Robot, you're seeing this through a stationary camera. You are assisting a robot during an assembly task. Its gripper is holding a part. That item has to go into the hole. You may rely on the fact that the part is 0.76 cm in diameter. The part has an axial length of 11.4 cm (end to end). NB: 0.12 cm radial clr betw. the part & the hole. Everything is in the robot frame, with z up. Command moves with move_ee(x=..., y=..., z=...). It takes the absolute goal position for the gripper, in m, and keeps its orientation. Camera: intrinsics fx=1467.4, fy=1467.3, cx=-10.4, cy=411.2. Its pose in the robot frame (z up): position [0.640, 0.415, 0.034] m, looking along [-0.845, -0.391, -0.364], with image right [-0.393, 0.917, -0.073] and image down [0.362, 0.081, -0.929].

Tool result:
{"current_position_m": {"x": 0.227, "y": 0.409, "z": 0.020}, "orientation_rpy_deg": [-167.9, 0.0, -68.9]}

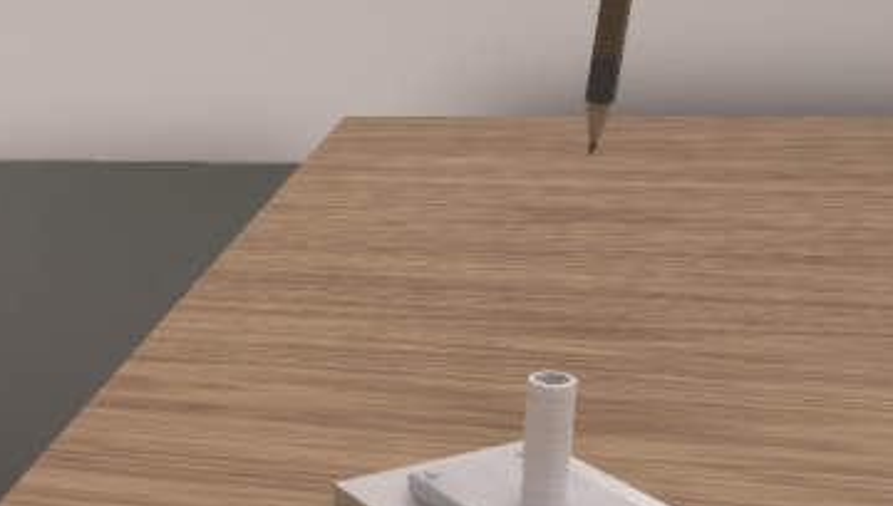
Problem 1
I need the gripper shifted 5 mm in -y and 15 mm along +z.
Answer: move_ee(x=0.227, y=0.404, z=0.035)
